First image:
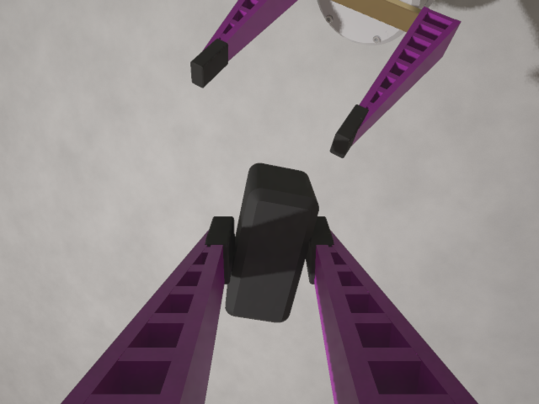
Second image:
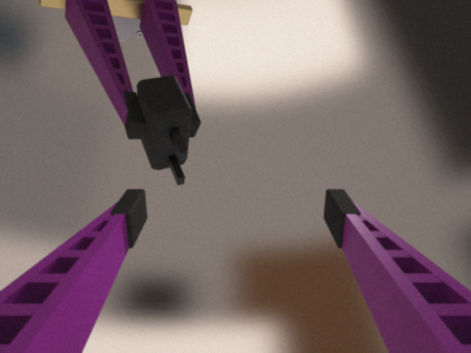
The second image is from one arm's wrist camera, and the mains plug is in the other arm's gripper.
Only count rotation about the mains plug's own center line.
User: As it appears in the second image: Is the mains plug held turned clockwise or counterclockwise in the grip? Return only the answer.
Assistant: Counterclockwise
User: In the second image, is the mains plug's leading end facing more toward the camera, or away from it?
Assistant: Toward
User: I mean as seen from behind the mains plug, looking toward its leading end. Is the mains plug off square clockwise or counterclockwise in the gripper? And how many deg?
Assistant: Clockwise, 12.1°
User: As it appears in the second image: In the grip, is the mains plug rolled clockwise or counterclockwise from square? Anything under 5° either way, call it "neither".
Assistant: Counterclockwise
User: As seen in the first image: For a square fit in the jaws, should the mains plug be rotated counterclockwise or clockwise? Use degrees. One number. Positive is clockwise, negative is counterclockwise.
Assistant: -12.1
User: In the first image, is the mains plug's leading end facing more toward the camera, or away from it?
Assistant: Away
